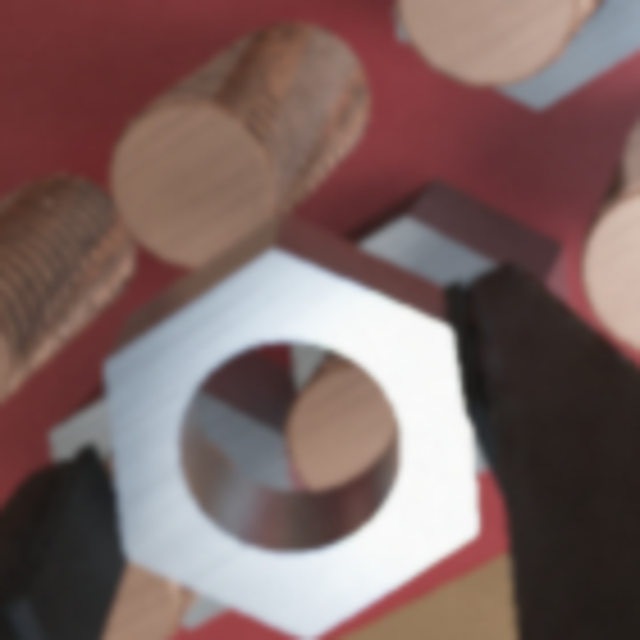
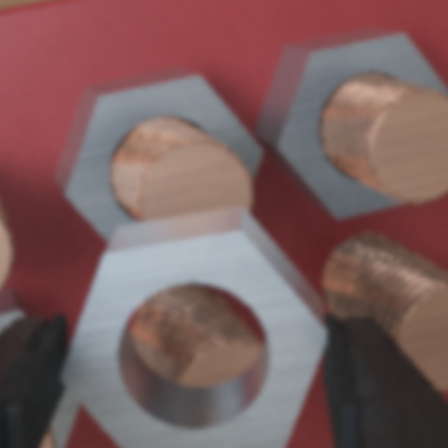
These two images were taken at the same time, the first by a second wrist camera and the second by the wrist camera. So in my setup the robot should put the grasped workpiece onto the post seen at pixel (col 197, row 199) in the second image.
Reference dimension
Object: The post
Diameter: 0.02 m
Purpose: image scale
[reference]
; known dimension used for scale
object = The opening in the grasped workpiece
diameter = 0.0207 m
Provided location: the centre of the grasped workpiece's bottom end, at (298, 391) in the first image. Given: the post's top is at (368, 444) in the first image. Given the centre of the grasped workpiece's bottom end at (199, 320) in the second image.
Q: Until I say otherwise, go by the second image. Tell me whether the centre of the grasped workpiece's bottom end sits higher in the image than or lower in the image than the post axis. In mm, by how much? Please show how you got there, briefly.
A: Leading end at (199, 320), post at (197, 199)
Gap along the axis ≈ 20.0 mm
Pushed straight on, it lands at (171, 285)
Its miss has a component of 83.7 px down in the image
Scale that way ≈ 6.0 px/mm
Offset = 83.7 / 6.0 = 14.0 mm
Answer: Lower, 14.0 mm
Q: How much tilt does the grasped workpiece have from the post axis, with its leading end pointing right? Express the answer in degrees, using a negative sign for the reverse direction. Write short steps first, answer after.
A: Leading end at (199, 320)
10 mm back along its center line: (196, 340)
If it were straight, that would be at (215, 340)
The difference has a component of 18.6 px left
At about 6.95 px/mm, that's 18.6 / 6.95 = 2.7 mm
Its tail end leans asin(2.7 / 10) = 16° that way, so its leading end points right
Answer: +16
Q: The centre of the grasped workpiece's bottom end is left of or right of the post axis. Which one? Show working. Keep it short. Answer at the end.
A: Leading end at (199, 320), post at (197, 199)
Gap along the axis ≈ 20.0 mm
Pushed straight on, it lands at (171, 285)
Its miss has a component of 27.1 px left
Scale that way ≈ 6.04 px/mm
Offset = 27.1 / 6.04 = 4.5 mm
Answer: Left
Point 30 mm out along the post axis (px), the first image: (290, 573)
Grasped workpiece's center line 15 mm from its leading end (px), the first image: (292, 440)
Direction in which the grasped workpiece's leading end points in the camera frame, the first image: [0.00, -0.16, 0.99]
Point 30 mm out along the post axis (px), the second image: (246, 241)
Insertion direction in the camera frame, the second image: [-0.27, -0.16, 0.95]
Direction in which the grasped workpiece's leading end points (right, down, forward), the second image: [0.00, -0.16, 0.99]
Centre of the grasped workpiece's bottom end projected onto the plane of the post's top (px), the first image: (350, 320)
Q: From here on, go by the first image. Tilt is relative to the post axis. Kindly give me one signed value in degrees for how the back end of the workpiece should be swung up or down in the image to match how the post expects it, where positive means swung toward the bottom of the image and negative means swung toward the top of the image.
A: +6°
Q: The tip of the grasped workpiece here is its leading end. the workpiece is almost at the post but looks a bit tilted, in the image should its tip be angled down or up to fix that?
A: its tip should be angled up.
